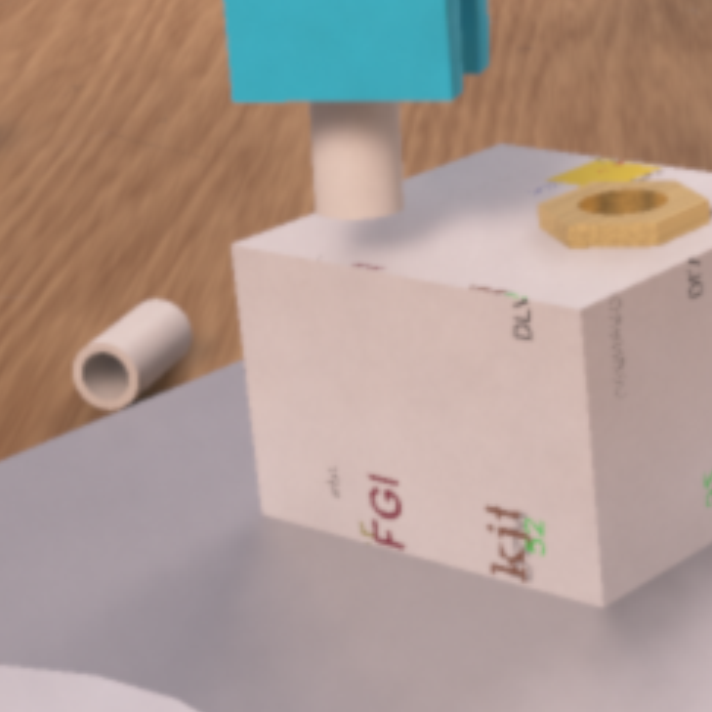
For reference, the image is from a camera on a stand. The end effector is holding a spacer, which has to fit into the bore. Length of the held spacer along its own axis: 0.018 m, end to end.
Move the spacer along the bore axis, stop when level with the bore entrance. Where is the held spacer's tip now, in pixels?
[362, 230]
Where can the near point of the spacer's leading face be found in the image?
[358, 219]
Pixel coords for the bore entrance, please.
[622, 201]
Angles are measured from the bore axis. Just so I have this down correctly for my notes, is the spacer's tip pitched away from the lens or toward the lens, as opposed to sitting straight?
Toward
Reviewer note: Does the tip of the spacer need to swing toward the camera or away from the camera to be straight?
The tip needs to swing 3.3° away from the camera.
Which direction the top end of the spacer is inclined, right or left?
It is inclined to the right.
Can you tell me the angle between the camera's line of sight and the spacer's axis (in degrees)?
77.4 deg
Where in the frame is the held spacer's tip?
[359, 209]
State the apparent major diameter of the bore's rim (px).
91 px
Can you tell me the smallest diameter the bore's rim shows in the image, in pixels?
25 px
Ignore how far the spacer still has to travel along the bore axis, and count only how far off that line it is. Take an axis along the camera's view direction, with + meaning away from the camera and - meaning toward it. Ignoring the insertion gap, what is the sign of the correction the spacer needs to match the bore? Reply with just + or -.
+
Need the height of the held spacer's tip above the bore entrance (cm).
0.2 cm
